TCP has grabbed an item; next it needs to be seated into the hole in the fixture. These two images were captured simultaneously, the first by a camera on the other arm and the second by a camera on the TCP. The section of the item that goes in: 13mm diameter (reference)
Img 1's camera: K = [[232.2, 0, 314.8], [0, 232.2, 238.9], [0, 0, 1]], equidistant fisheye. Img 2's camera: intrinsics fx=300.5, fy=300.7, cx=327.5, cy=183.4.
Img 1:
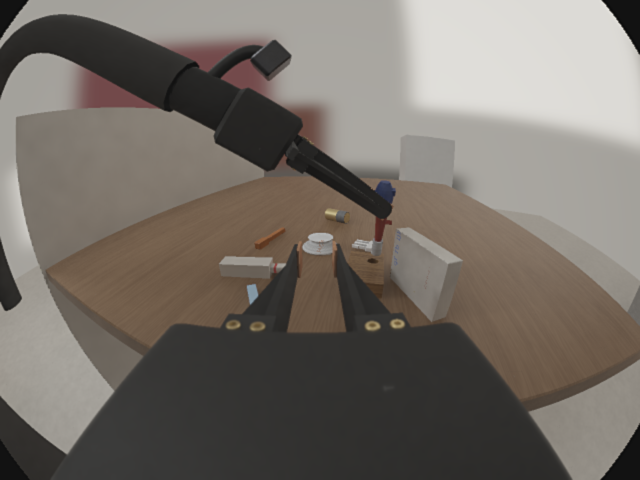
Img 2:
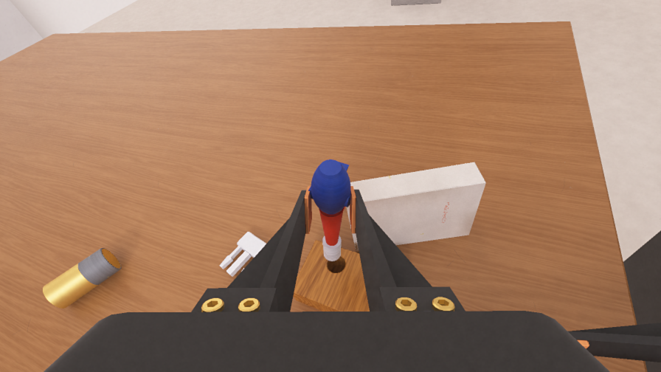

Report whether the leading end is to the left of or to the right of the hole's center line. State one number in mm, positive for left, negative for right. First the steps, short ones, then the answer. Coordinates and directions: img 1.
Leading end at (375, 253), hole at (372, 260)
Gap along the axis ≈ 9.4 mm
Pushed straight in, it lands at (375, 260)
Its miss has a component of 2.3 px right
Scale that way ≈ 0.77 px/mm
Offset = 2.3 / 0.77 = 3.0 mm
So: -3.0
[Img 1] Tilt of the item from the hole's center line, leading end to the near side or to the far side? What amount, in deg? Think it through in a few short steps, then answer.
If it were straight, the item would be seen about 65° from end-on
It's seen about 57° from end-on
Its top leans 65 - 57 = 8° to the near side, so its leading end points to the far side
So: Far side, 8 degrees
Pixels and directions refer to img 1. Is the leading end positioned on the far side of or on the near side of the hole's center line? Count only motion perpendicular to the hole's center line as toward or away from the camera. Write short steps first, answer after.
Img 1: leading end at (375, 253), hole at (372, 260)
Img 2: leading end at (332, 253), hole at (336, 263)
Let g be the gap along the axis, d the offset away from img 1's camera, and s the offset to the right in img 1
s ≈ 3.0 mm
In img 1 it looks 9.8 mm out along the axis: 0.9 g + 0.45 d = 9.8
In img 2 it looks -0.3 mm across the axis (right is positive): -0.76 d + 0.66 s = -0.3
Solving: g = 9.4 mm, d = 3.0 mm
So: Far side
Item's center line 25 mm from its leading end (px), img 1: (378, 236)
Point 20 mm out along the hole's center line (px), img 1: (374, 246)
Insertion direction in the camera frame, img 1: [0.02, 0.93, 0.37]
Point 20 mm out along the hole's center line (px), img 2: (331, 251)
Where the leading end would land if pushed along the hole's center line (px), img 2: (334, 259)
